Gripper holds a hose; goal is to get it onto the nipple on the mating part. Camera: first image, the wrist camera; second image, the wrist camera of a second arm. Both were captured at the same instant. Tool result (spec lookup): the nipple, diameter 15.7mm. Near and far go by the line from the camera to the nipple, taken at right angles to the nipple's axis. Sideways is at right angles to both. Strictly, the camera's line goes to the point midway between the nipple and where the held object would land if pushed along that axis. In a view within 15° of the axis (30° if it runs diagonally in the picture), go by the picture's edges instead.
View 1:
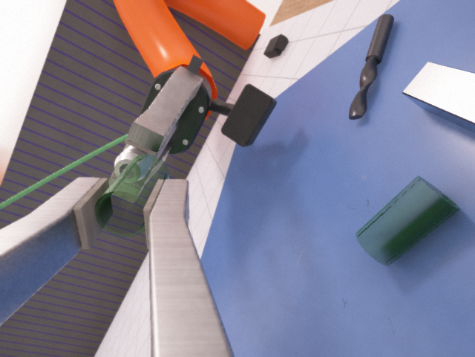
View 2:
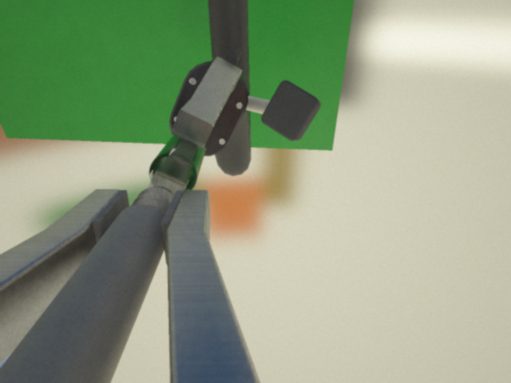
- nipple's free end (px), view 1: (127, 171)
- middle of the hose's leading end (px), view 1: (149, 173)
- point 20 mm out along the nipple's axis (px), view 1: (113, 189)
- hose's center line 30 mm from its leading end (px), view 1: (128, 206)
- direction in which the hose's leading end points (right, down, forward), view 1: [-0.02, -0.43, 0.90]
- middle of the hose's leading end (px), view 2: (173, 175)
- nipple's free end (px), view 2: (160, 199)
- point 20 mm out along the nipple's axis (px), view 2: (171, 180)
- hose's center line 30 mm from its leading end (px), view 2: (184, 153)
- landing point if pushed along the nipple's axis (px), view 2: (171, 178)
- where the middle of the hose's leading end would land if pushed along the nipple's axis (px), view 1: (150, 170)
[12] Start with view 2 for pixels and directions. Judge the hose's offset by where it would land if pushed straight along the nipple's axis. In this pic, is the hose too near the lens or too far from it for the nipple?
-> Too near
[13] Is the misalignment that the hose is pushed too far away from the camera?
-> No
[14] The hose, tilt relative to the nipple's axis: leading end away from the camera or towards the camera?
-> towards
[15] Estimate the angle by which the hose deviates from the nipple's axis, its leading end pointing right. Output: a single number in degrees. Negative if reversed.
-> 1
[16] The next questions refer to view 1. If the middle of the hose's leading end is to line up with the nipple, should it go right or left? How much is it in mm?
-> left, 11 mm
